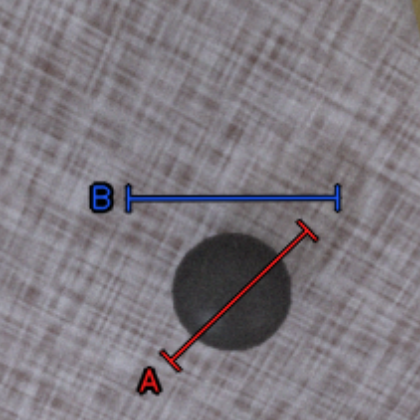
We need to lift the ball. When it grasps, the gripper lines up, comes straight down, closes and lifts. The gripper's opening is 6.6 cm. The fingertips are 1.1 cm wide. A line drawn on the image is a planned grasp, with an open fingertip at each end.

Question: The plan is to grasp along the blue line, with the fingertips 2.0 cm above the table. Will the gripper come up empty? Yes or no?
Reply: Yes
